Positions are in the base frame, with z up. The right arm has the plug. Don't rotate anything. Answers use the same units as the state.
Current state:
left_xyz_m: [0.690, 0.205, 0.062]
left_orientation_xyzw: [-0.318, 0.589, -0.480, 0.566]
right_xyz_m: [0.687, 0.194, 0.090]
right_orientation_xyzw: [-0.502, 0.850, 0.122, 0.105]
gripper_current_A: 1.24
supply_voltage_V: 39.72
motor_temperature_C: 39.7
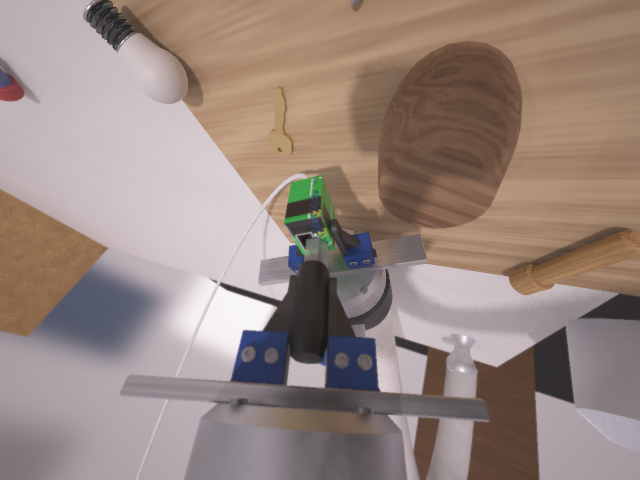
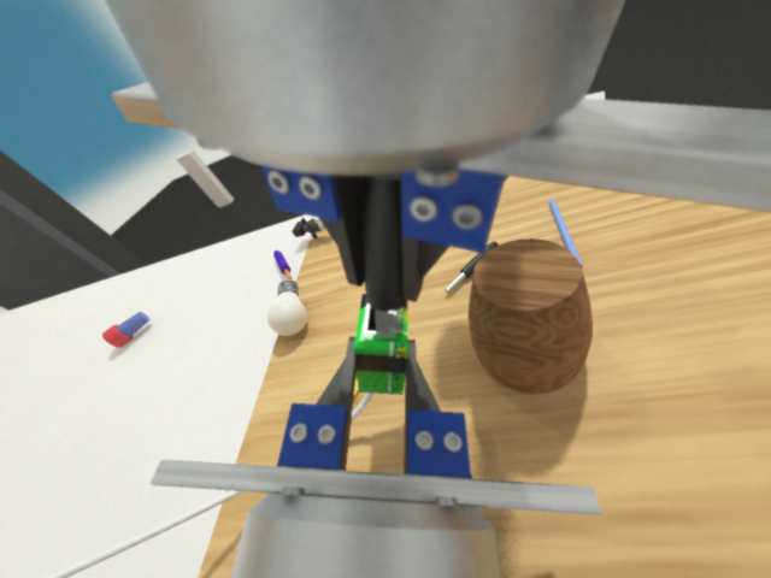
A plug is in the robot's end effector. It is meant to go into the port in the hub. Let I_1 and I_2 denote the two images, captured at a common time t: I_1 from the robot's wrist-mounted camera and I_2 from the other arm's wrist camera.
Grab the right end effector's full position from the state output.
[0.687, 0.194, 0.090]
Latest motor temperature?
39.7 C
